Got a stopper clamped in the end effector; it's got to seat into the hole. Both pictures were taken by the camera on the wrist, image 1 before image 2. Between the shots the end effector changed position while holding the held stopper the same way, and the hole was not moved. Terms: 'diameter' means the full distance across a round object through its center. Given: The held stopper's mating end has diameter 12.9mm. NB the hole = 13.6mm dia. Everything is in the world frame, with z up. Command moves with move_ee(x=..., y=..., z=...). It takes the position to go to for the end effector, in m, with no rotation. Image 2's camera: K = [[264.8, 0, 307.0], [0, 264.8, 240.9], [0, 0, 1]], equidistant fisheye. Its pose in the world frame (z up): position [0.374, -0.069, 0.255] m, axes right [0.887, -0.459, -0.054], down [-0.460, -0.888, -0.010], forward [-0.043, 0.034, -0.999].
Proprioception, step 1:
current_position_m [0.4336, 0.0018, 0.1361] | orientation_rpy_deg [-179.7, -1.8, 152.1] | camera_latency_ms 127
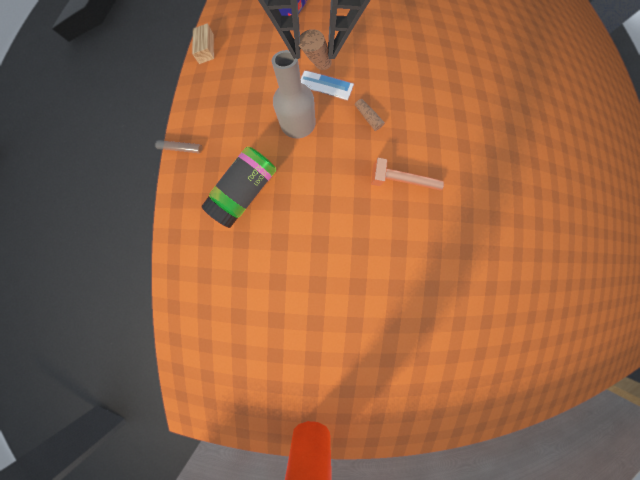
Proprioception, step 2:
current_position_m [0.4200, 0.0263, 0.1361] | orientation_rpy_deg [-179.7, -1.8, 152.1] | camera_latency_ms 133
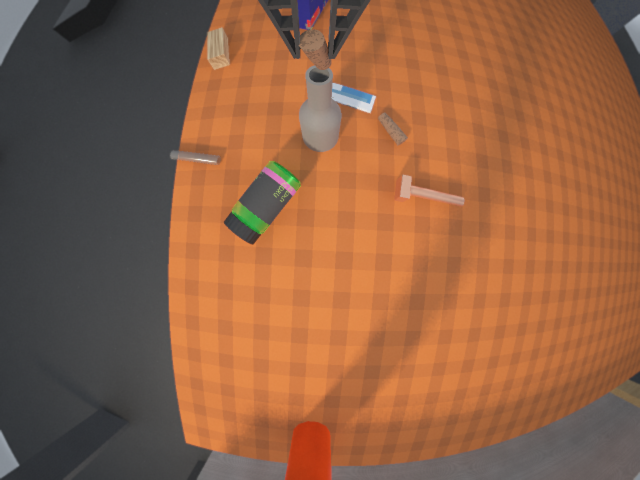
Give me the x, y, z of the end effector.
[0.4200, 0.0263, 0.1361]

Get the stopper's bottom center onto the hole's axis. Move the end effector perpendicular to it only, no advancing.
move_ee(x=0.4165, y=0.0257, z=0.1361)

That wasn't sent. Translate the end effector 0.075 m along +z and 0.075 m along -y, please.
move_ee(x=0.4200, y=-0.0487, z=0.2111)

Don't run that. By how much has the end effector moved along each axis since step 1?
[-0.0136, 0.0245, 0.0000]
